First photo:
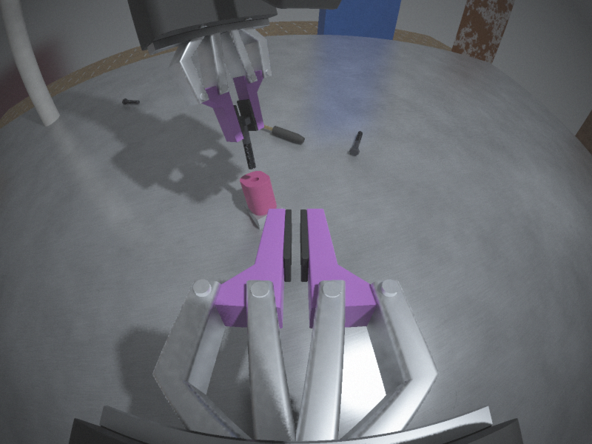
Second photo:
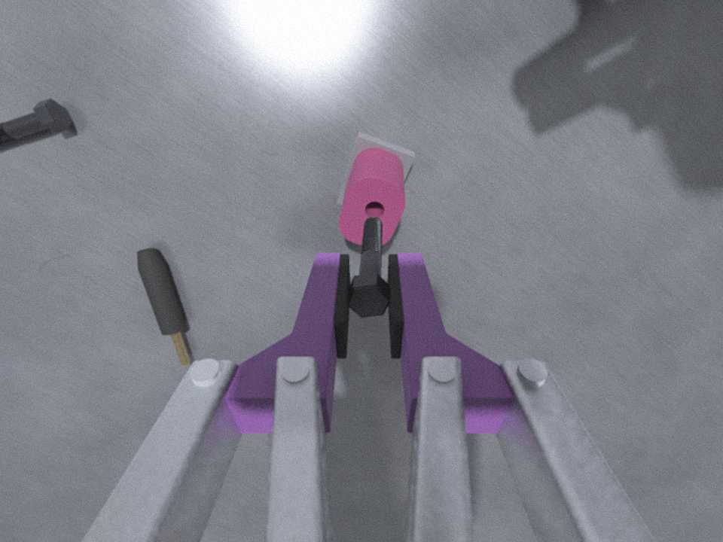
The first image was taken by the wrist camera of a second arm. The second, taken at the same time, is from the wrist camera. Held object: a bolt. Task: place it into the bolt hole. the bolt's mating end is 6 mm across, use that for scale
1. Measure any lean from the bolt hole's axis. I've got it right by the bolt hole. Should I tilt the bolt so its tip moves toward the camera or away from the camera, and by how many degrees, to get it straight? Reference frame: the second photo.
Tip toward the camera, 5.4°
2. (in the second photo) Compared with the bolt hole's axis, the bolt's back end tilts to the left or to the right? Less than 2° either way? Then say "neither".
neither
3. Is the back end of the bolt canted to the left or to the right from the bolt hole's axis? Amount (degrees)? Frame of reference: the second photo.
right, 0.1°
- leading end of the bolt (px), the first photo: (252,167)
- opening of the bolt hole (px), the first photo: (254,179)
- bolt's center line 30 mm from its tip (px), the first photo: (244,130)
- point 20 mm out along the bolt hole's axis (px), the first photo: (248,155)
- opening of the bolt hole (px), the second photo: (374,210)
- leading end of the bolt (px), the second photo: (373,224)
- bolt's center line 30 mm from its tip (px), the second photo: (369,278)
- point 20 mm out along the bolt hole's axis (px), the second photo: (372,244)
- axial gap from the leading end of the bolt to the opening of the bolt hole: 10 mm
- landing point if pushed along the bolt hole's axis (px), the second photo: (374,208)
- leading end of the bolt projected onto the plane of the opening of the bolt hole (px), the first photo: (255,179)
